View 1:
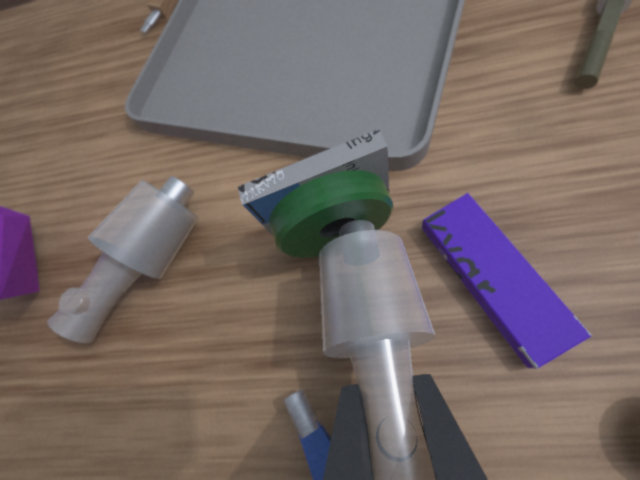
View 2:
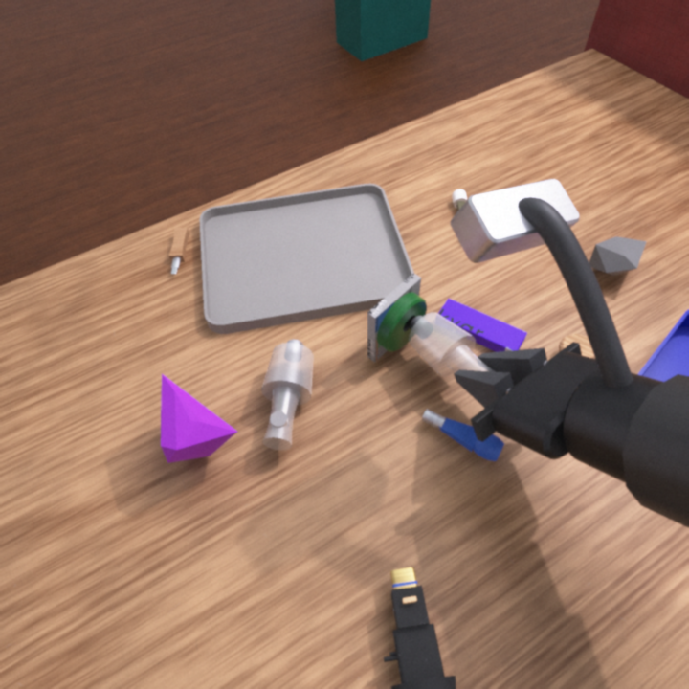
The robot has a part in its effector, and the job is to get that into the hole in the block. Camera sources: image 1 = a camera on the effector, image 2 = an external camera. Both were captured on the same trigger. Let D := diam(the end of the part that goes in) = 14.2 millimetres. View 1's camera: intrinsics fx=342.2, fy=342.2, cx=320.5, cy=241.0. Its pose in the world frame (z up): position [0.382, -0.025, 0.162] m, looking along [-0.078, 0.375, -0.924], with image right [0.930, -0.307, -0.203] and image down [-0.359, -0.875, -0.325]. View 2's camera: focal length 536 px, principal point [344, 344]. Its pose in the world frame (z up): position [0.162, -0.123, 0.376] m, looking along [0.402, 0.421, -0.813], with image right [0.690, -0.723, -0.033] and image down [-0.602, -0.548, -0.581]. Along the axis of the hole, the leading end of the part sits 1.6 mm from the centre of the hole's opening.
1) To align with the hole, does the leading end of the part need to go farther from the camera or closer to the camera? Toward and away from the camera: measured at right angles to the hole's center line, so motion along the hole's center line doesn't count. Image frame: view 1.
Closer
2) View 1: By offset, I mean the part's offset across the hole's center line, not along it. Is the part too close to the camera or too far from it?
Too far
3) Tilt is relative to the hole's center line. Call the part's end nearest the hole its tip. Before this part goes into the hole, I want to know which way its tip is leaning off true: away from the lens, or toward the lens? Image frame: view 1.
Away from the lens
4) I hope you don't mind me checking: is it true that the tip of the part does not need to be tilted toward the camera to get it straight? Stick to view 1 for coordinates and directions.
No
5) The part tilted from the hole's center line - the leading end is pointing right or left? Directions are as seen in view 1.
Right
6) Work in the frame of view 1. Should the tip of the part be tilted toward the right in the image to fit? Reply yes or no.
no
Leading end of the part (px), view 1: [356, 228]
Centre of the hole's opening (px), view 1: [338, 227]
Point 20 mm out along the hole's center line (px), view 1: [355, 273]
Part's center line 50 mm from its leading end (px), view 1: [380, 355]
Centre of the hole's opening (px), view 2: [409, 323]
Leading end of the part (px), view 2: [416, 322]
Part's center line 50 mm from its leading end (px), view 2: [459, 358]
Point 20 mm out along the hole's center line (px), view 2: [429, 336]
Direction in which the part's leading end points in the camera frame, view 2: [-0.59, -0.57, 0.58]
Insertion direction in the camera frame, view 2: [-0.72, -0.55, 0.42]
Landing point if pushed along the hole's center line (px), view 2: [414, 321]
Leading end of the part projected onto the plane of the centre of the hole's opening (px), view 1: [355, 225]
